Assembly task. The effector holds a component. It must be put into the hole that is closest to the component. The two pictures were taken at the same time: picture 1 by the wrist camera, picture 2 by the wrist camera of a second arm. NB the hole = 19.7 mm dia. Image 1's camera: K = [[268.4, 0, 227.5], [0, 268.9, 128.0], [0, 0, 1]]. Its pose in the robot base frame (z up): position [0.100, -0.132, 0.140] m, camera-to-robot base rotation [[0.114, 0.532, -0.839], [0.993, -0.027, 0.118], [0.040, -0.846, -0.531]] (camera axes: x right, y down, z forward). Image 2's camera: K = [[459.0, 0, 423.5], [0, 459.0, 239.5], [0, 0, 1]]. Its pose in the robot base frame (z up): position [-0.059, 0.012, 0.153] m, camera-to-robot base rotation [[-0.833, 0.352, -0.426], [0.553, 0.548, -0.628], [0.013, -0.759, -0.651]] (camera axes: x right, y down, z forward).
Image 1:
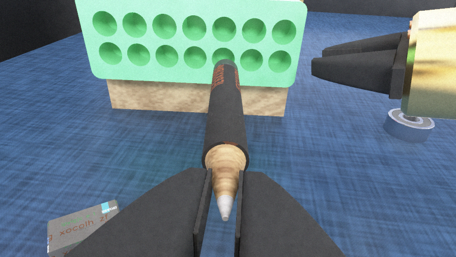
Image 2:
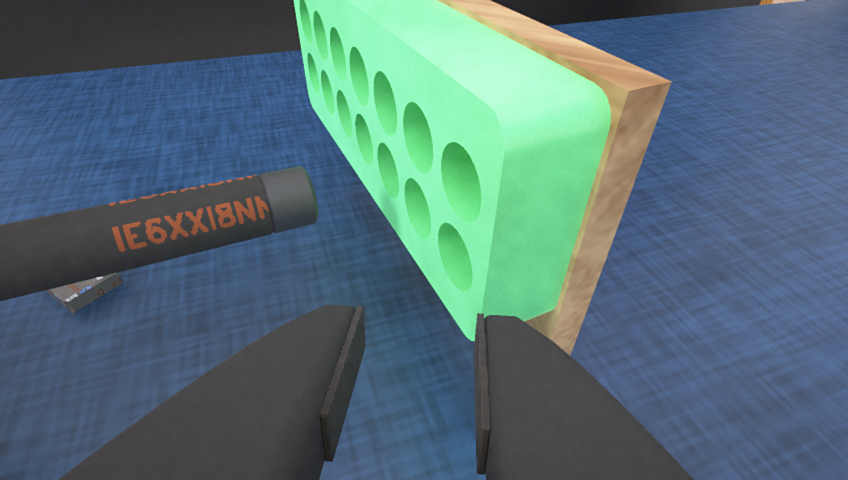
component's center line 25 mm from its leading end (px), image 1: [225, 81]
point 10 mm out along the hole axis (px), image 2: [360, 177]
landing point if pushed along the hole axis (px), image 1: [226, 59]
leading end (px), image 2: [309, 194]
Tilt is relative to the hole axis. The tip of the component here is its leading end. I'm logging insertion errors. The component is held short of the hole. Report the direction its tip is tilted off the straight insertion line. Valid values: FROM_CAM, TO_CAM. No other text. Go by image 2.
FROM_CAM
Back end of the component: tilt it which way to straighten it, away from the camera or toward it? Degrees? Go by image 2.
Away from the camera, 2.9°
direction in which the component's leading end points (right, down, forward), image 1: [-0.01, -0.49, 0.87]
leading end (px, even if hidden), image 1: [225, 70]
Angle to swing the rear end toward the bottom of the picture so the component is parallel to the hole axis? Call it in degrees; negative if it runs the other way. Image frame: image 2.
+1.1
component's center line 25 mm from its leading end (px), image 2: [227, 212]
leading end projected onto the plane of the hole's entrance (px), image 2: [391, 175]
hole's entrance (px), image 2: [387, 170]
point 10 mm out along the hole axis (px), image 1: [222, 62]
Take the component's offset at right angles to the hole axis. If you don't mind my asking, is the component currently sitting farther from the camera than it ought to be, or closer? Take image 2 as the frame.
closer
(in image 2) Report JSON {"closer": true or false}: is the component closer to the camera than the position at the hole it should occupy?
{"closer": true}
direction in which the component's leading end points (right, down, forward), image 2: [0.89, -0.26, 0.38]
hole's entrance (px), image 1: [223, 59]
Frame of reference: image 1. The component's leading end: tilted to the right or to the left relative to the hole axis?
left
